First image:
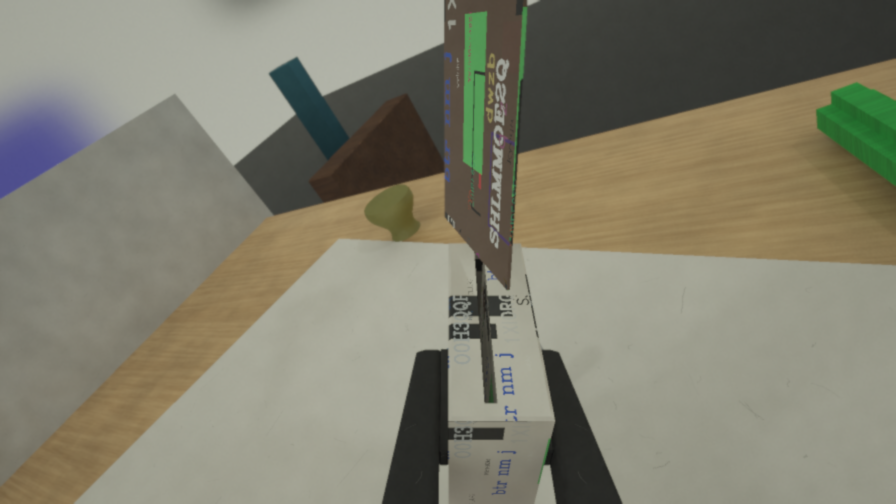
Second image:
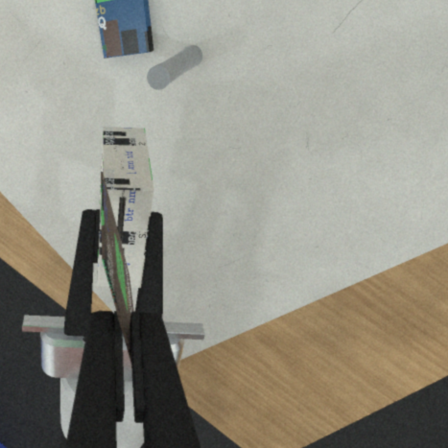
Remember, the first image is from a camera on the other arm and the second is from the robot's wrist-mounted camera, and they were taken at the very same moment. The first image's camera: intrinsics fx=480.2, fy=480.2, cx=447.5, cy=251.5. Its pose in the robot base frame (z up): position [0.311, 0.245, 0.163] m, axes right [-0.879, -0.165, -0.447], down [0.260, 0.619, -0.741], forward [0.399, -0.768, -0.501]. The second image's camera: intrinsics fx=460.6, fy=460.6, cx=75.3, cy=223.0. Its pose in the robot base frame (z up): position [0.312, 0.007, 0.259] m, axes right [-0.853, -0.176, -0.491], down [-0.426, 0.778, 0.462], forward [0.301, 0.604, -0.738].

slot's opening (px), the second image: (118, 242)

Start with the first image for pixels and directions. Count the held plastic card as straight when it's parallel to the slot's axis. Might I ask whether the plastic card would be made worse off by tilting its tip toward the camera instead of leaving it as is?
Yes
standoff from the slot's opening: 9.1 mm
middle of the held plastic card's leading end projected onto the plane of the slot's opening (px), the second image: (115, 213)

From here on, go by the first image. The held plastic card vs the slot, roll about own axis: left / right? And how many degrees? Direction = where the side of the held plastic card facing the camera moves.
right, 17°
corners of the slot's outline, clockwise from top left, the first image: (474, 250), (483, 250), (497, 403), (484, 403)

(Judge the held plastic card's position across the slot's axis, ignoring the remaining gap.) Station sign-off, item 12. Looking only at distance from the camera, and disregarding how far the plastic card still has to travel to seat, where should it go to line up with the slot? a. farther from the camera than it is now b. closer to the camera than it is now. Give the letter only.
b
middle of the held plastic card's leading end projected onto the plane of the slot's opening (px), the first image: (470, 271)

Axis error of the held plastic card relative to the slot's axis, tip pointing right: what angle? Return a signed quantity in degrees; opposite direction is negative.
1
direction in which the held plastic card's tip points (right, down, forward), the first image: [0.00, 0.91, 0.41]
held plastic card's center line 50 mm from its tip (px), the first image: (475, 65)
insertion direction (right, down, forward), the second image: [0.05, -0.61, 0.79]

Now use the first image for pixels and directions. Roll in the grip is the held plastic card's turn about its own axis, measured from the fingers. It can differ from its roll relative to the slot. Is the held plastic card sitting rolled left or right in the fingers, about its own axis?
right

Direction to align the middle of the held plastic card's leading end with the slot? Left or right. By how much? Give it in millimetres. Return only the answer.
right, 4.4 mm

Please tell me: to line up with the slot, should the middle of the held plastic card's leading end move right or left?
right
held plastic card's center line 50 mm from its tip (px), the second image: (120, 278)
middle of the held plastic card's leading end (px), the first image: (471, 248)
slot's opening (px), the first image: (483, 314)
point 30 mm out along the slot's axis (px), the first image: (489, 226)
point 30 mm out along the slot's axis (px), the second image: (120, 284)
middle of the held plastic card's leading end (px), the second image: (115, 225)

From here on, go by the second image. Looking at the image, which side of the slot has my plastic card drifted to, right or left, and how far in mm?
Left, 1.3 mm
